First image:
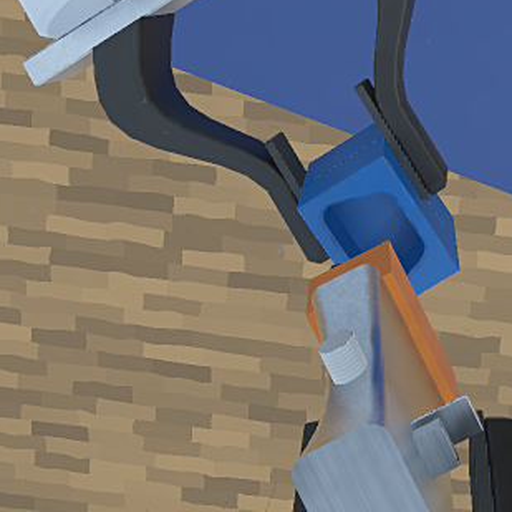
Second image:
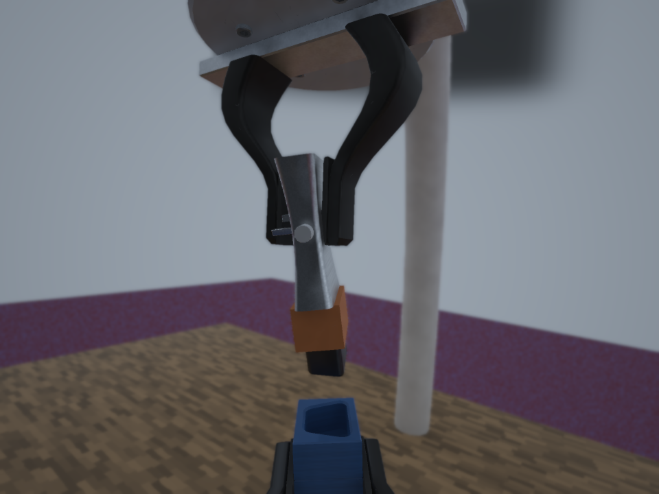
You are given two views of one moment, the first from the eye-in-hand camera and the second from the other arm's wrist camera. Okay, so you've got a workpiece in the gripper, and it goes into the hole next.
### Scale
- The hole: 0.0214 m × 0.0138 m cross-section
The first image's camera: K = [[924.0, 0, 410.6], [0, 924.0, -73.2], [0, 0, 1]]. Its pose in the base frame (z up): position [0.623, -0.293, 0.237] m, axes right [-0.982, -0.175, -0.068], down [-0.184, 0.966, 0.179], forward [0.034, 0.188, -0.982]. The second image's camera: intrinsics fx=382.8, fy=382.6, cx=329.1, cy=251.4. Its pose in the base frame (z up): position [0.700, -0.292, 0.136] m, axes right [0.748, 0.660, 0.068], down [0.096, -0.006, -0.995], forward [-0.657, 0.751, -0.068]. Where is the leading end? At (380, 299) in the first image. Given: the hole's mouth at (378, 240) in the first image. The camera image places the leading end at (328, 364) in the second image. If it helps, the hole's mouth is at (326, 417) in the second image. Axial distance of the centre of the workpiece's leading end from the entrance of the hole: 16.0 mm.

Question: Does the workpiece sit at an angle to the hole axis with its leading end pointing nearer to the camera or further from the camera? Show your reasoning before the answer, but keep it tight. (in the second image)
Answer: If it were straight, the workpiece would be seen about 69° from end-on
It's seen about 66° from end-on
Its back end leans 69 - 66 = 3° nearer to the camera, so its leading end points further from the camera
=> further
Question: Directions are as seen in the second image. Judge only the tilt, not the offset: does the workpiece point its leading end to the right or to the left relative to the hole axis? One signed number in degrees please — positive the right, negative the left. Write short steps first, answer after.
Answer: Leading end at (328, 364)
50 mm back along its center line: (308, 209)
If it were straight, that would be at (323, 208)
The difference has a component of 15.1 px to the left
At about 3.25 px/mm, that's 15.1 / 3.25 = 4.6 mm
Its back end leans asin(4.6 / 50) = 5° that way, so its leading end points to the right
=> +5
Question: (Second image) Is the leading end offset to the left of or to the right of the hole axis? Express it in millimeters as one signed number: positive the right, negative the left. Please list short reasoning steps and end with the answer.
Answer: Leading end at (328, 364), hole at (326, 417)
Gap along the axis ≈ 16.0 mm
Pushed straight in, it lands at (329, 412)
Its miss has a component of 3.1 px to the right
Scale that way ≈ 3.11 px/mm
Offset = 3.1 / 3.11 = 1.0 mm
=> +1.0
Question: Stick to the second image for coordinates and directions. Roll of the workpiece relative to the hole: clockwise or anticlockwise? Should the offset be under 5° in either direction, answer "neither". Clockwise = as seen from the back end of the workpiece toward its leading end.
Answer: clockwise
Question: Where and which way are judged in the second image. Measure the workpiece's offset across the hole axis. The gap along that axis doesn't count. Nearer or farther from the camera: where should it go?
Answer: nearer
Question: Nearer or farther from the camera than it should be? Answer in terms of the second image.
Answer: farther
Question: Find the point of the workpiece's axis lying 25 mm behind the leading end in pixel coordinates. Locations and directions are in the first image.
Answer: (385, 373)
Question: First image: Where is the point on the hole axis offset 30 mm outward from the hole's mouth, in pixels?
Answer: (373, 327)
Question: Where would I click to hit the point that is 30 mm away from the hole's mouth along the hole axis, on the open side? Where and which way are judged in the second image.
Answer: (323, 324)
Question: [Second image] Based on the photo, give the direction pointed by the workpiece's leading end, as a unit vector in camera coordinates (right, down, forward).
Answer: [0.12, 0.98, 0.13]
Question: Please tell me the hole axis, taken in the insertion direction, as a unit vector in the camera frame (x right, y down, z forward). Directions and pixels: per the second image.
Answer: [0.03, 1.00, 0.08]
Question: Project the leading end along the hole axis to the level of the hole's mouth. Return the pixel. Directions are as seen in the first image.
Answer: (382, 256)
